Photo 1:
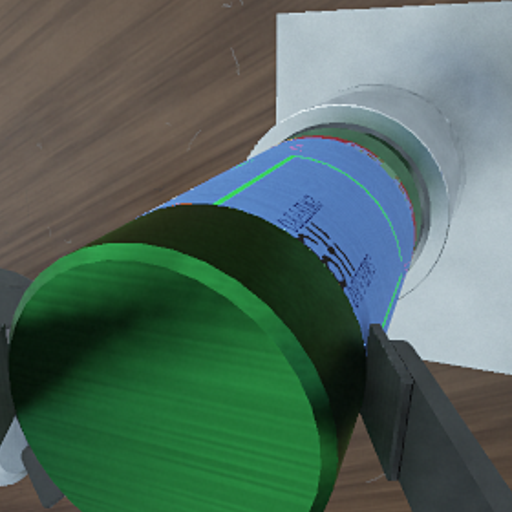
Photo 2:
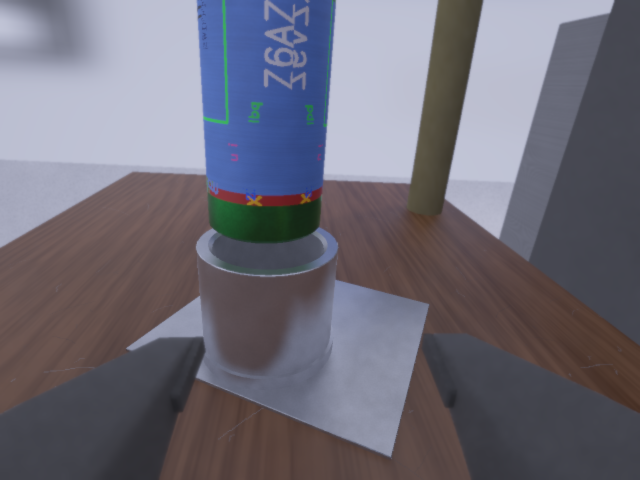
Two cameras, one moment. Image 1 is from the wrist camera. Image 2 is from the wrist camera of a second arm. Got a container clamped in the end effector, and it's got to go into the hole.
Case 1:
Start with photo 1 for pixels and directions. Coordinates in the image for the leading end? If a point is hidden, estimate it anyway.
(330, 215)
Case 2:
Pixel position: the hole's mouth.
(334, 215)
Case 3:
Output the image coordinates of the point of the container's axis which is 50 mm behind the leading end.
(289, 262)
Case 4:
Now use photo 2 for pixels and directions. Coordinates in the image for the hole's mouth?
(269, 241)
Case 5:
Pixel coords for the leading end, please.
(265, 223)
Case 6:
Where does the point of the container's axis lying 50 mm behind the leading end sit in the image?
(266, 129)
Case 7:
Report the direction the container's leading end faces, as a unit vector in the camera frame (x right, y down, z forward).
[-0.07, 0.92, 0.39]
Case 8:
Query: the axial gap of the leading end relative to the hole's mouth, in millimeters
10.2 mm
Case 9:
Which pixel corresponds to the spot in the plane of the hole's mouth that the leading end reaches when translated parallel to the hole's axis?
(265, 240)
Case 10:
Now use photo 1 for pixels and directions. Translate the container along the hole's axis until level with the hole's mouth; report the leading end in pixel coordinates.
(336, 208)
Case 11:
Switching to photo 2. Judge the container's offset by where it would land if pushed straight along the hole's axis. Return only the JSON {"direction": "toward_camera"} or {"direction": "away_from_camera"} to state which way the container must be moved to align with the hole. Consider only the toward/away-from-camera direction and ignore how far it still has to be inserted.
{"direction": "toward_camera"}
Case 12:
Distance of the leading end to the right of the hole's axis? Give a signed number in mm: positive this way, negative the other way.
-1.9
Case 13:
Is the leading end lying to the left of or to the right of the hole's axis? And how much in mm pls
left, 1.9 mm
